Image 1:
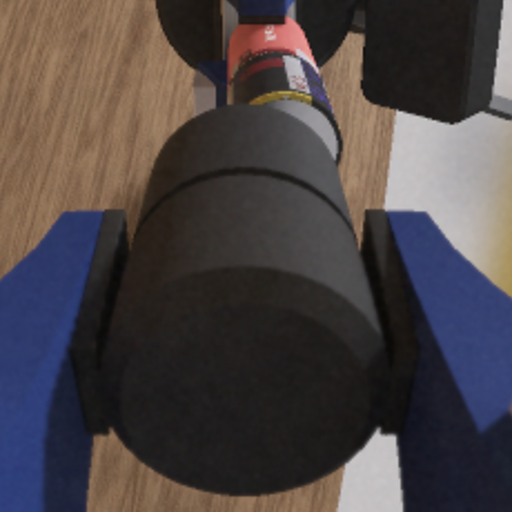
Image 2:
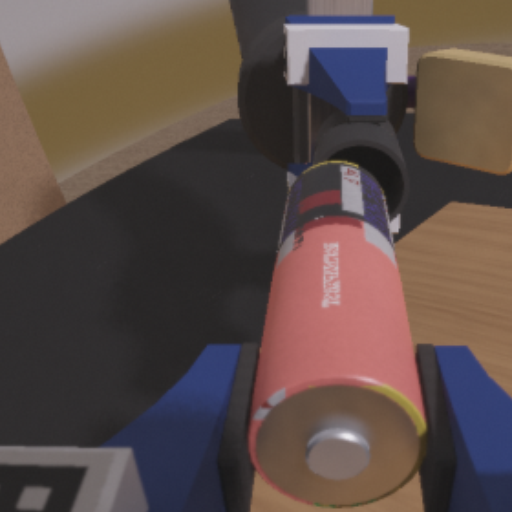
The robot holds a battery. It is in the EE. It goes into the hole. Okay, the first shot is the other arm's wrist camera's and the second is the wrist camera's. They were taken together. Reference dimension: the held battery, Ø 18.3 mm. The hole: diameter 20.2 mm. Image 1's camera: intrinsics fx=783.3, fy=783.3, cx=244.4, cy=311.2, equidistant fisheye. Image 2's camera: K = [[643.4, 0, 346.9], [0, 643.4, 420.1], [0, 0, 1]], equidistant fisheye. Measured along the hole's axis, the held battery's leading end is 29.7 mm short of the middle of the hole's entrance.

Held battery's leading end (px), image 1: [284, 149]
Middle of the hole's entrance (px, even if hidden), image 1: [244, 195]
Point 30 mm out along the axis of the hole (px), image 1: [244, 116]
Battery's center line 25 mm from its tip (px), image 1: [276, 101]
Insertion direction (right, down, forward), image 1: [0.00, 0.54, -0.84]
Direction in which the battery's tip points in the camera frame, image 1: [0.01, 0.55, -0.84]
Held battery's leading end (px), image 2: [335, 206]
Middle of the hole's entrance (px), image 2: [360, 187]
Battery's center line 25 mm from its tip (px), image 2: [336, 267]
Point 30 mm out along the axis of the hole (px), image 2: [364, 238]
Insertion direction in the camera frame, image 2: [-0.01, -0.64, 0.77]
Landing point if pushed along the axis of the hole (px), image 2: [336, 161]
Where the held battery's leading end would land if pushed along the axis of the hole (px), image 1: [295, 235]

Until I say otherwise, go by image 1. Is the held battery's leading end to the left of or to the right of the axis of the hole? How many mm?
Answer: 6 mm right

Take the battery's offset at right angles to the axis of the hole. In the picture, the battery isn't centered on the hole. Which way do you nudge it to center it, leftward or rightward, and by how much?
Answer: Leftward, 6 mm

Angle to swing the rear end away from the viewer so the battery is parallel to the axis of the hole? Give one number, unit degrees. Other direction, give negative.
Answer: 1

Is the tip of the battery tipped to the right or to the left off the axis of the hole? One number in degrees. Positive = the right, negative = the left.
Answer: 1

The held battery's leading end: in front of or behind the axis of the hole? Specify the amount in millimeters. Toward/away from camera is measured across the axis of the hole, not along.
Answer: 6 mm behind
